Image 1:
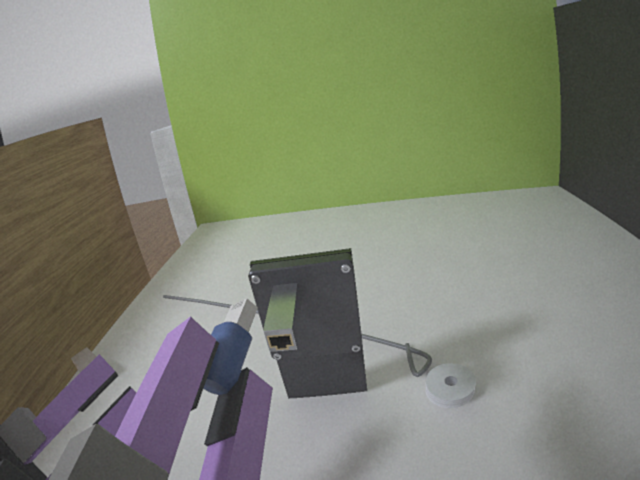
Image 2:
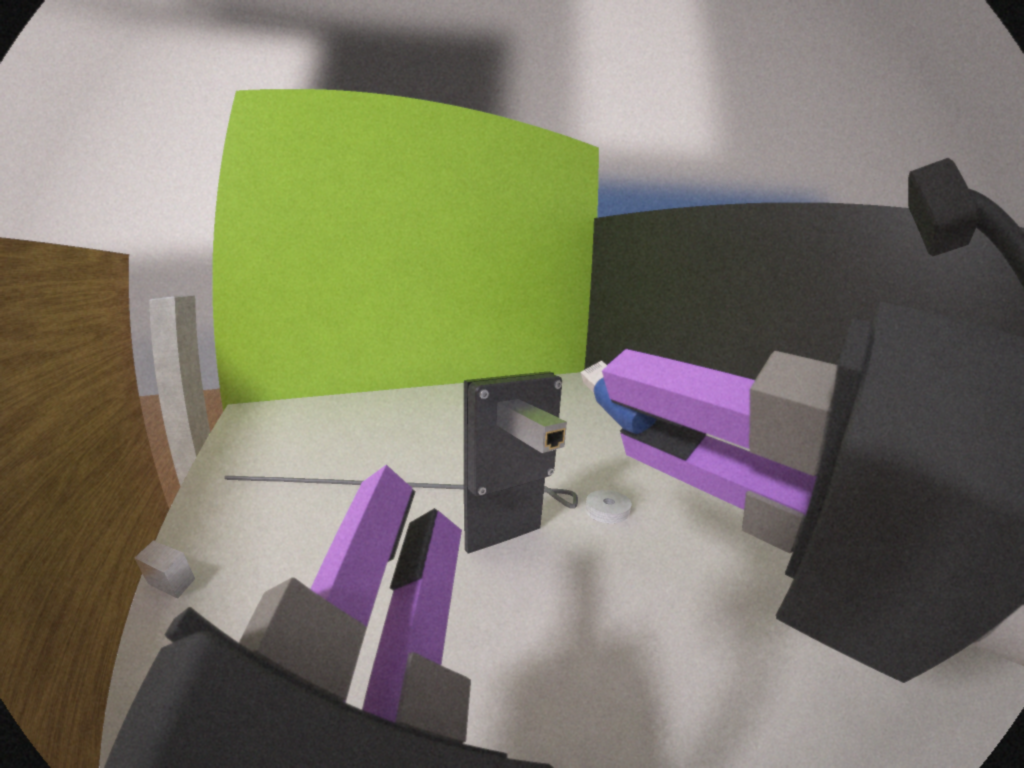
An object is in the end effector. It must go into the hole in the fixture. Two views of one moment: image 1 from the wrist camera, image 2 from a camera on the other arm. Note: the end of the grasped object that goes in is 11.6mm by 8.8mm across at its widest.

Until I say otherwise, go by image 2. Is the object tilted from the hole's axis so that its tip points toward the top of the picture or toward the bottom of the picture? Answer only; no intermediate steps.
Up
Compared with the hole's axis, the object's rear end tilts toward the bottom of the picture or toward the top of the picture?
Down
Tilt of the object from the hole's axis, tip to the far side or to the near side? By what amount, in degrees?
5 deg to the far side
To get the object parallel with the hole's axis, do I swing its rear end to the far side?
Yes
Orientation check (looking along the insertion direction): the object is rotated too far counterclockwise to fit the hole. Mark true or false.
True
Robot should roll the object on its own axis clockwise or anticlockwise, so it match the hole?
clockwise
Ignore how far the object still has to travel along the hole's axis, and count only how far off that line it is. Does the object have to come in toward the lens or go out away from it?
out
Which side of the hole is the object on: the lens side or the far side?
the lens side
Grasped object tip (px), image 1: [244, 306]
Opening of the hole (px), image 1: [280, 340]
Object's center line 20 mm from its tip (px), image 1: [229, 342]
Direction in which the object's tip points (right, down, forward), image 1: [0.18, -0.63, 0.75]
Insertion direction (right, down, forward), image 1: [0.01, -0.41, 0.91]
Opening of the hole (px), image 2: [555, 437]
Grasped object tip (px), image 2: [592, 371]
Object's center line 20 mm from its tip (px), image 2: [615, 392]
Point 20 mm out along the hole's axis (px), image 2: [579, 450]
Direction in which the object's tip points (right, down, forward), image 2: [-0.34, -0.47, 0.82]
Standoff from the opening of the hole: 27.6 mm
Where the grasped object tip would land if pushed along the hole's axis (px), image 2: [555, 360]
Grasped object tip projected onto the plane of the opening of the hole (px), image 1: [254, 275]
